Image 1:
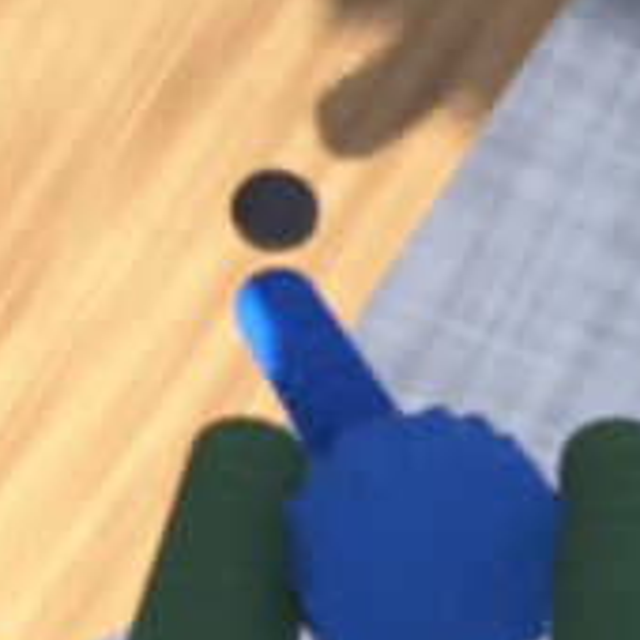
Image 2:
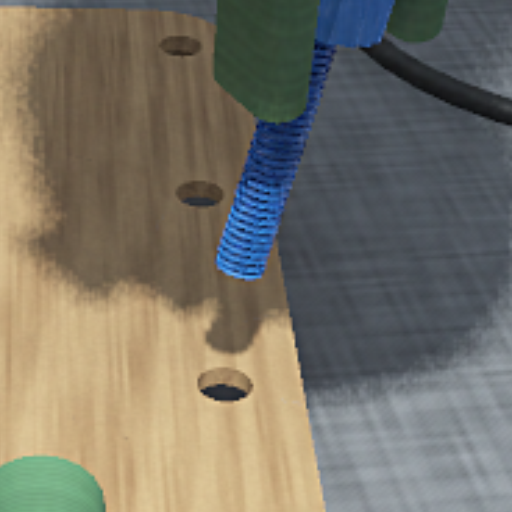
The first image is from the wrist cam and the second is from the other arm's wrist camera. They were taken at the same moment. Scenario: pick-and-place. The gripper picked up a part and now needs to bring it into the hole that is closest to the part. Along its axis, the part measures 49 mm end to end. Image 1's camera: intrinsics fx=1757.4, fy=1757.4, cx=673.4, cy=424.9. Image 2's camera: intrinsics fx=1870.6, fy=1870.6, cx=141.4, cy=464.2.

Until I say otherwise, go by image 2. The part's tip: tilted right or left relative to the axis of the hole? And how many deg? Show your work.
Tip at (238, 267)
30 mm back along its center line: (295, 90)
If it were straight, that would be at (254, 94)
The difference has a component of 40.6 px right
At about 6.92 px/mm, that's 40.6 / 6.92 = 5.9 mm
Its back end leans asin(5.9 / 30) = 11° that way, so its tip points left
Final answer: 11° left
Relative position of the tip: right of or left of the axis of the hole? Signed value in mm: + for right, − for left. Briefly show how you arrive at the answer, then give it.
Tip at (238, 267), hole at (224, 384)
Gap along the axis ≈ 23.5 mm
Pushed straight in, it lands at (228, 387)
Its miss has a component of 3.7 px right
Scale that way ≈ 6.16 px/mm
Offset = 3.7 / 6.16 = 0.6 mm
Final answer: +0.6
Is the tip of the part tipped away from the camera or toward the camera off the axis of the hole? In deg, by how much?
7° toward
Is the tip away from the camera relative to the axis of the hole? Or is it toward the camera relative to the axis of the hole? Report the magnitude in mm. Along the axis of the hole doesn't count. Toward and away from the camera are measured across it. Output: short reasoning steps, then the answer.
Image 2: tip at (238, 267), hole at (224, 384)
Image 1: tip at (275, 304), hole at (275, 211)
Let g be the gap along the axis, d the offset away from image 2's camera, and s the offset to the right in image 2
s ≈ 0.6 mm
In image 2 it looks 18.1 mm out along the axis: 0.79 g + 0.61 d = 18.1
In image 1 it looks 8.3 mm out along the axis: 0.31 g - 0.74 d + 0.59 s = 8.3
Solving: g = 23.6 mm, d = -0.9 mm
Final answer: 0.9 mm toward
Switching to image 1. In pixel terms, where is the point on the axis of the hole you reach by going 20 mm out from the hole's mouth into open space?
(275, 280)
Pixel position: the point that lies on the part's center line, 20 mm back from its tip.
(333, 399)
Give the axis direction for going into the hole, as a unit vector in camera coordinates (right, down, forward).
[-0.20, -0.42, 0.88]
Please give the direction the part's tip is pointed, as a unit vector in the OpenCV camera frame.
[-0.42, -0.44, 0.80]
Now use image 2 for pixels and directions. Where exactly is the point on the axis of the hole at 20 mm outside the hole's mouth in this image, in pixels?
(233, 283)
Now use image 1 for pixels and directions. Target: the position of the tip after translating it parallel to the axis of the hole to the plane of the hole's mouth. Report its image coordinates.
(275, 220)
